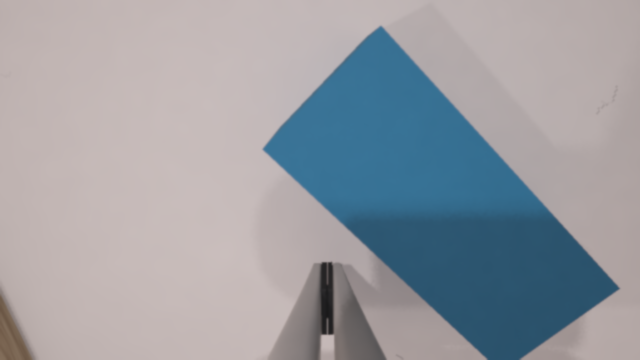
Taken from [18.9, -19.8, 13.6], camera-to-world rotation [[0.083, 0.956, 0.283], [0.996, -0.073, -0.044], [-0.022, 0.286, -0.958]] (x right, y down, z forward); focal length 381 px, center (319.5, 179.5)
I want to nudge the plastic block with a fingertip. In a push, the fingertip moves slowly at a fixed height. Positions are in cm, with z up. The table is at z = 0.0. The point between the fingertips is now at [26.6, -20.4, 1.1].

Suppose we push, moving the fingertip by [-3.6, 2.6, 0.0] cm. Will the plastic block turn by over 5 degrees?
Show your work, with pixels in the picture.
The push goes from [327, 282] to [396, 185].
In the picture, it goes mostly up.
The center of mass is at [431, 199]. Projected to the push's height, it's at [425, 191].
The push's line passes left of the center of mass.
Pushing up, left of the center of mass, turns it clockwise.
Answer: Yes.
